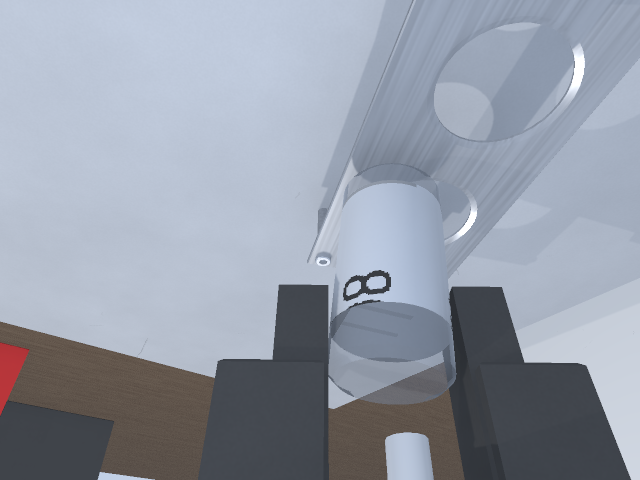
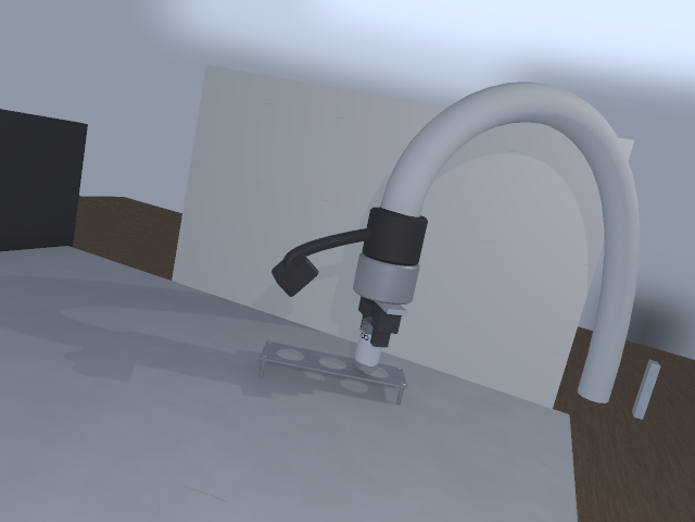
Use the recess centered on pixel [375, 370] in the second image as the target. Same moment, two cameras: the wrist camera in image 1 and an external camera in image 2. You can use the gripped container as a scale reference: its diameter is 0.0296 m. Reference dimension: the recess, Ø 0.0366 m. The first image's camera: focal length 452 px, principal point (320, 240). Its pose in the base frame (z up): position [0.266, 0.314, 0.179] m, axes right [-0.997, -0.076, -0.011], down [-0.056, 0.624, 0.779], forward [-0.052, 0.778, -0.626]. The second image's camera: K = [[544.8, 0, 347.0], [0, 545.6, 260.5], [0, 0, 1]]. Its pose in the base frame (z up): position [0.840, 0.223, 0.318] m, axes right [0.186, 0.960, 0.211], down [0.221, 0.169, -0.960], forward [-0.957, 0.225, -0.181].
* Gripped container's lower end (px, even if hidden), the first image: (390, 195)
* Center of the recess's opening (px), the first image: (419, 218)
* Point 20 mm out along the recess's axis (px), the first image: (426, 263)
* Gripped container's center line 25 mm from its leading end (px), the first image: (390, 258)
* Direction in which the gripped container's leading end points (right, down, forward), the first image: [0.11, -0.76, 0.64]
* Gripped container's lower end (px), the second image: (364, 366)
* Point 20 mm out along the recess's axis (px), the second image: (378, 355)
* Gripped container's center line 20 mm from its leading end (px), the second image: (368, 352)
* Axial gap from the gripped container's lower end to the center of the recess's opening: 9 mm
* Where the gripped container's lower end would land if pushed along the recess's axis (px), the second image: (362, 373)
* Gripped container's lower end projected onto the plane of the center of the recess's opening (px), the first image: (388, 175)

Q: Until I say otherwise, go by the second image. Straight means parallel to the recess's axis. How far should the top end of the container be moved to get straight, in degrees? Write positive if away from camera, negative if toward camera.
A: +6°

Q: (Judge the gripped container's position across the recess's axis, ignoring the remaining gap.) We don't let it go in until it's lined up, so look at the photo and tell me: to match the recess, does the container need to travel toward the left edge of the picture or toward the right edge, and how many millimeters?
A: Toward the right edge, 14 mm

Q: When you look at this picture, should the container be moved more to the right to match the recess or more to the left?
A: right

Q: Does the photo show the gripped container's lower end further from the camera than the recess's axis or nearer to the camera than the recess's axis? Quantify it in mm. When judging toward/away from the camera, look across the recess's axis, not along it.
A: Nearer, 21 mm

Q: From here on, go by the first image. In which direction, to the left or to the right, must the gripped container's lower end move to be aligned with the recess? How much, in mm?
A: Right, 8 mm

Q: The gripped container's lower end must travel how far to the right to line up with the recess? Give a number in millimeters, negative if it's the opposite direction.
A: 8

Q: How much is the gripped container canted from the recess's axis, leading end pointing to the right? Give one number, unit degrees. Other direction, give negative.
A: 5

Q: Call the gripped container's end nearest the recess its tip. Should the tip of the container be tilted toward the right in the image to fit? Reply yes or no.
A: no

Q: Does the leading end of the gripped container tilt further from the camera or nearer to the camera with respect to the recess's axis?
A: Further

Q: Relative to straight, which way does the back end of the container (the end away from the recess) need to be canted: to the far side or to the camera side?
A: Far side
